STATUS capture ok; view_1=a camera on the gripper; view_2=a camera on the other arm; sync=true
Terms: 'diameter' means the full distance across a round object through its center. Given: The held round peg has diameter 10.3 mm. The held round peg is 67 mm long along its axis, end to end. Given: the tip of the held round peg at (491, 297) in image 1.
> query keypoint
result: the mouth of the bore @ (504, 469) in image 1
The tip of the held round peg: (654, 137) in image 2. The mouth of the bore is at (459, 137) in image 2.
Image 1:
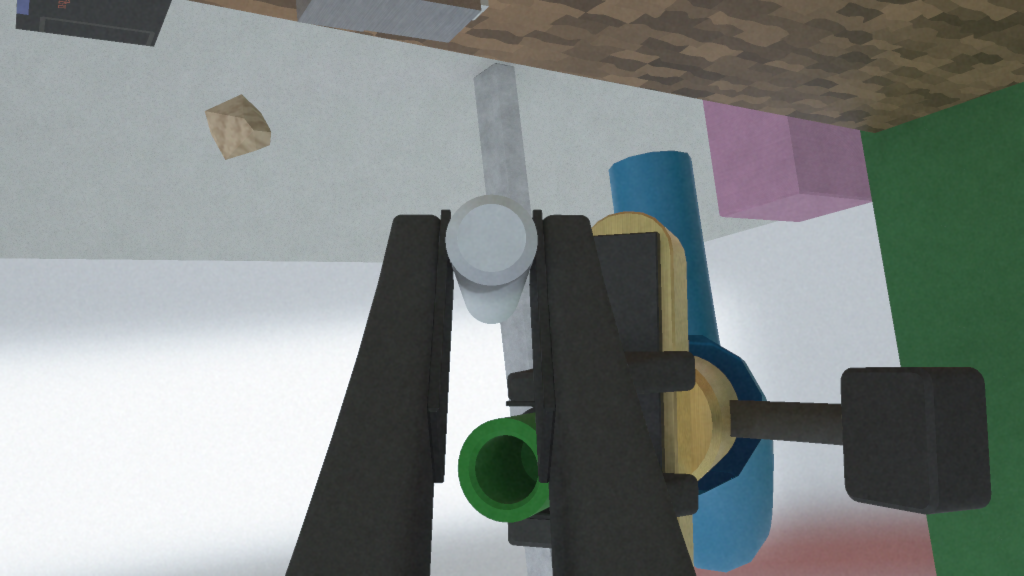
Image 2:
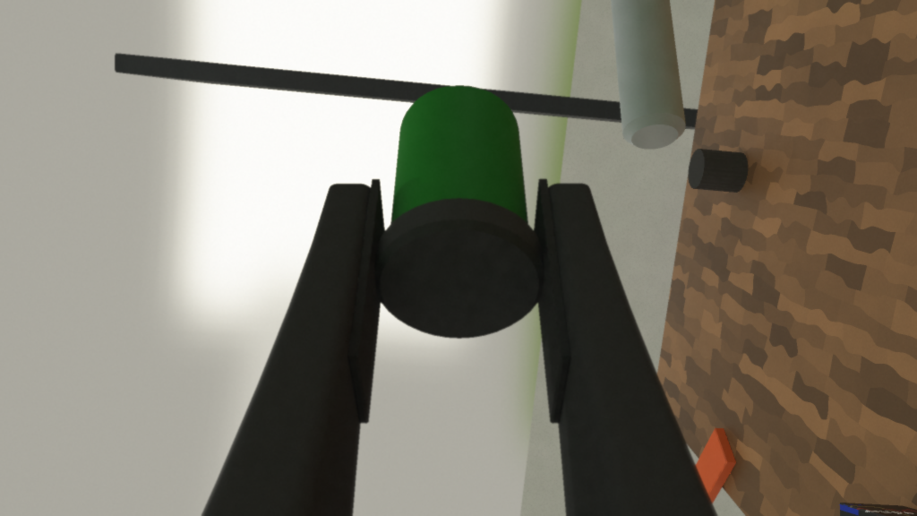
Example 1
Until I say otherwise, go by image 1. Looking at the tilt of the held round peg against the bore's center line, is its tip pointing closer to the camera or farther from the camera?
Farther
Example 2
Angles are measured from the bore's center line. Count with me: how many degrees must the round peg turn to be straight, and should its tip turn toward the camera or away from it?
22 degrees, toward the camera.
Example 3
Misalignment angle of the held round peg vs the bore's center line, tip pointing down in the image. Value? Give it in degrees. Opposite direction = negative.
0
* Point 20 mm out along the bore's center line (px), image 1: (461, 484)
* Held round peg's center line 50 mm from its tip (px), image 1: (491, 259)
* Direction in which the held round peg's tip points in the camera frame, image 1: [-0.03, 0.11, 0.99]
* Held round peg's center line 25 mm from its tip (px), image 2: (641, 18)
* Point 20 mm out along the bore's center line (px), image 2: (459, 73)
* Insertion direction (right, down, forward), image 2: [0.00, 0.71, -0.71]
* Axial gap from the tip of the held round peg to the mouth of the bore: 2 mm
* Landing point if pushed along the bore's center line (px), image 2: (657, 145)
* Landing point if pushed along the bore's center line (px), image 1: (496, 298)
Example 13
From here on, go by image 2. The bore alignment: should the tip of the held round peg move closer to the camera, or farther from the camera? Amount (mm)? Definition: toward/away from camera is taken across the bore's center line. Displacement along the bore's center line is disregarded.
Closer, 9 mm
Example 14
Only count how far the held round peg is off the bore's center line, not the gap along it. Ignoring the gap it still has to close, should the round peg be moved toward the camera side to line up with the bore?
Yes
